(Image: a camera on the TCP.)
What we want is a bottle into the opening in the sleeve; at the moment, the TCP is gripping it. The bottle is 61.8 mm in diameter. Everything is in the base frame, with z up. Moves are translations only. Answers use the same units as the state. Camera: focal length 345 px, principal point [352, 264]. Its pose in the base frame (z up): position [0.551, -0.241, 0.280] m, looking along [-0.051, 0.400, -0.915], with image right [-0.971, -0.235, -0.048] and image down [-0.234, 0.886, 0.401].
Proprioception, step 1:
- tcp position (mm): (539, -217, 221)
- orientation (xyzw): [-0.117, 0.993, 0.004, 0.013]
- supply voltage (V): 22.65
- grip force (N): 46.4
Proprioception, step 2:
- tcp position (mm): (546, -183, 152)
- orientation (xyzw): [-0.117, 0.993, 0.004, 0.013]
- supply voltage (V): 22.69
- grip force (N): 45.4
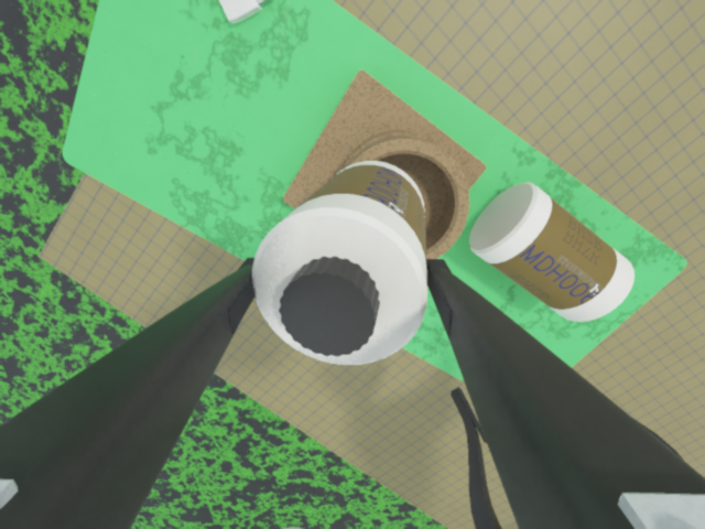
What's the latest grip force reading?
45.4 N

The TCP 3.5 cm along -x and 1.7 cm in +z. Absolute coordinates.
(511, -183, 169)

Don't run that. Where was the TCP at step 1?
(539, -217, 221)
